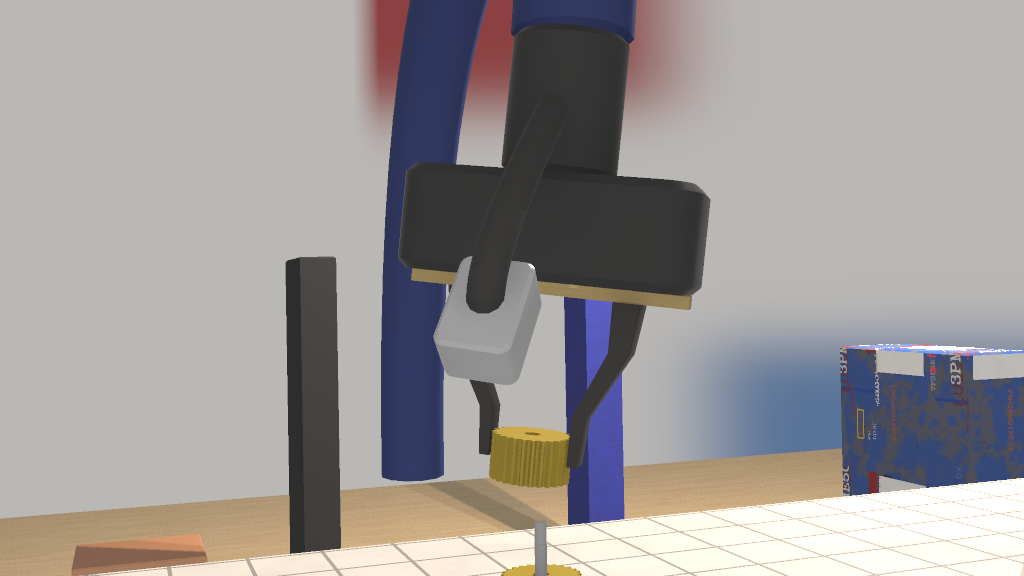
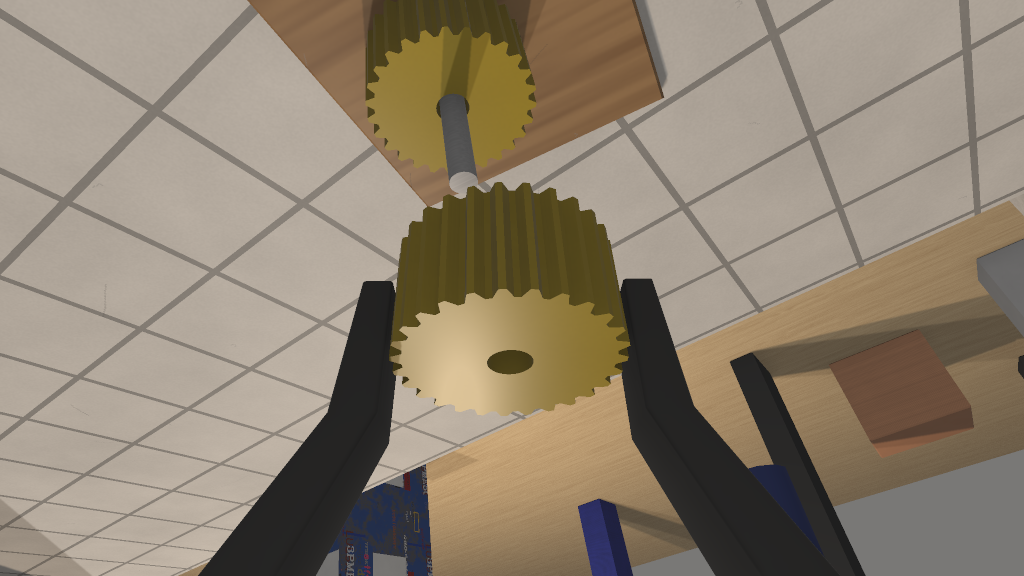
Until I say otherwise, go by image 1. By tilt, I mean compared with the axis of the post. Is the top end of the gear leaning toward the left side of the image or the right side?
Right side
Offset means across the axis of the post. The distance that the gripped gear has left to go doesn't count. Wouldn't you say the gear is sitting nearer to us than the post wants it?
No
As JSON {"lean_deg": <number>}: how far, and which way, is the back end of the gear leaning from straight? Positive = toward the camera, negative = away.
{"lean_deg": 2}
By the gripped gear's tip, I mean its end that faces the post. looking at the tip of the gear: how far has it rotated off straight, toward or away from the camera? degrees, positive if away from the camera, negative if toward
+2°
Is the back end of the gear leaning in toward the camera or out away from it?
toward
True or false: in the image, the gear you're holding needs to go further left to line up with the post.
False
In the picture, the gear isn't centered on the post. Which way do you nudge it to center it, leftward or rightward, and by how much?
Rightward, 4.7 mm
